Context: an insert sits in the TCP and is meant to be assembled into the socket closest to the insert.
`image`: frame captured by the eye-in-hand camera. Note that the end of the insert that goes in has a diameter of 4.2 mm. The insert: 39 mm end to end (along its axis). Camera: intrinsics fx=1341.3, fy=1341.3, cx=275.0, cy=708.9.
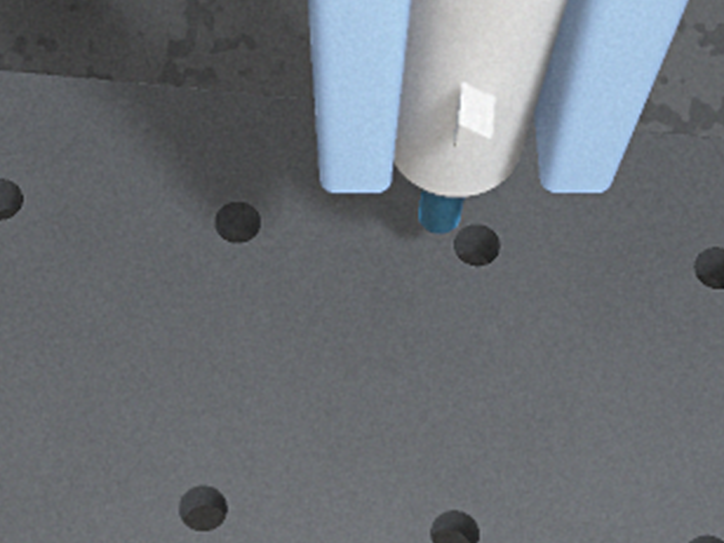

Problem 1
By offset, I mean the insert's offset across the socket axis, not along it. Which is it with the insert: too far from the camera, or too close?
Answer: Too close to the camera, 1.4 mm.
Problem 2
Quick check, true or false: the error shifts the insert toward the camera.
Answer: True
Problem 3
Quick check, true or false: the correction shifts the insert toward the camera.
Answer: False
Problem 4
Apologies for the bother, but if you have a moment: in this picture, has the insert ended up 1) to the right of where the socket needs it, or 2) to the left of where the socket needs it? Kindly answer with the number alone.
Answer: 2
